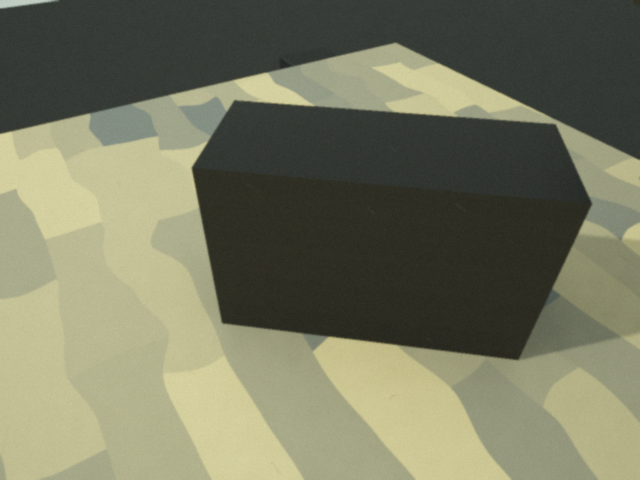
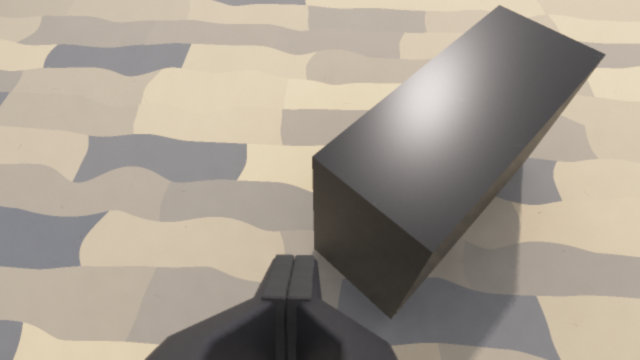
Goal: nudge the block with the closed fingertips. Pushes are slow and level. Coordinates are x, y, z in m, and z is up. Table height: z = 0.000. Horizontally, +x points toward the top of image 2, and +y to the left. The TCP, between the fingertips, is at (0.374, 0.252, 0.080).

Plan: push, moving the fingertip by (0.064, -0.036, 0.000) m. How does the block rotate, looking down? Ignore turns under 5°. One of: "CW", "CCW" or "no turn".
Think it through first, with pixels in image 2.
The push goes from (294, 288) to (378, 151).
In image 2, it goes mostly up.
The center of mass is at (445, 161). Projected to the push's height, it's at (464, 121).
The push's line passes left of the center of mass.
Pushing up, left of the center of mass, turns it clockwise.
Answer: CW
